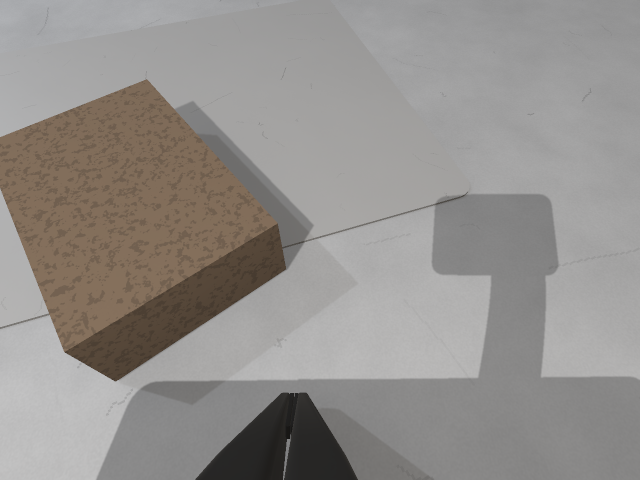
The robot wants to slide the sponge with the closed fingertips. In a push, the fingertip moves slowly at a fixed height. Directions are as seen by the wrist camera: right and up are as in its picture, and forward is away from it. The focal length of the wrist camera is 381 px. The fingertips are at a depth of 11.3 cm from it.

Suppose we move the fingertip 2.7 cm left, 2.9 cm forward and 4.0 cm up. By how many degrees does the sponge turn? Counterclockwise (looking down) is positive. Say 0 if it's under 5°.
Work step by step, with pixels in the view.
The push goes from (294, 398) to (226, 257).
In the view, it goes mostly up.
The center of mass is at (133, 206). Projected to the push's height, it's at (141, 218).
The push's line passes right of the center of mass.
Pushing up, right of the center of mass, turns it counterclockwise.
Answer: 6

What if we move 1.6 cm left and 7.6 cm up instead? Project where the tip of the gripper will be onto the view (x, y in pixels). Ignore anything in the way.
(239, 139)

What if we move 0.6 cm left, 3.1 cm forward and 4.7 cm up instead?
(283, 240)

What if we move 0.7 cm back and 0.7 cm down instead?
(293, 434)

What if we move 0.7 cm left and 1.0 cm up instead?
(270, 366)
